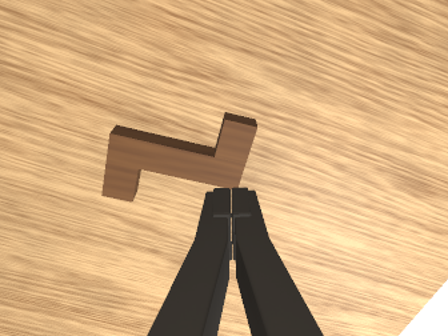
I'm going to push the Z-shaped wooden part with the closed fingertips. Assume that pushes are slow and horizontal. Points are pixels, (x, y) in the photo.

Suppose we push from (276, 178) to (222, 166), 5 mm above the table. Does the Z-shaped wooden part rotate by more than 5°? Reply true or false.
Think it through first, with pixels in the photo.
In the photo, it goes mostly left.
The center of mass is at (177, 158).
The push's line passes through the center of mass.
Pushing left, through the center of mass, slides it with almost no turn.
Answer: false
